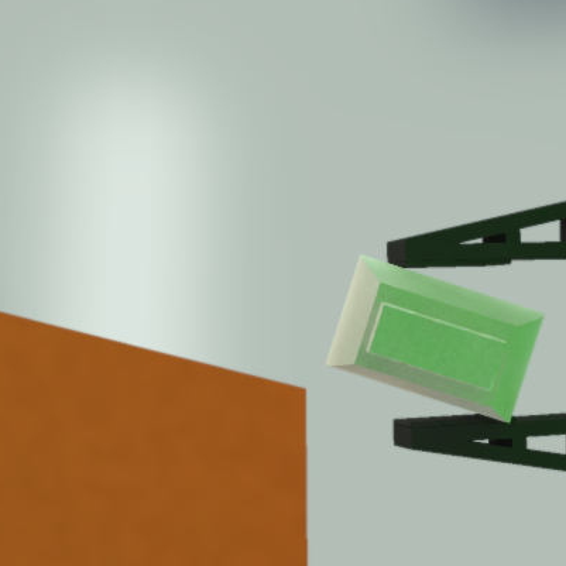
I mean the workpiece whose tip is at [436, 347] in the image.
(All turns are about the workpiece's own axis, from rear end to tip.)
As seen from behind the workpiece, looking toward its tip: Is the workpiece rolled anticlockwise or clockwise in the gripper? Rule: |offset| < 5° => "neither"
anticlockwise

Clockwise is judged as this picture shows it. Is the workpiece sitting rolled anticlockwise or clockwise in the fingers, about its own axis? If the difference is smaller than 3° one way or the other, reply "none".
clockwise

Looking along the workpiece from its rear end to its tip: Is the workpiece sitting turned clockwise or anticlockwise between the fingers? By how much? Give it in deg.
19.6° anticlockwise

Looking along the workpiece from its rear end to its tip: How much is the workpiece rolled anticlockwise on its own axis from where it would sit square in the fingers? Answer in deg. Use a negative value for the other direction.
19.6
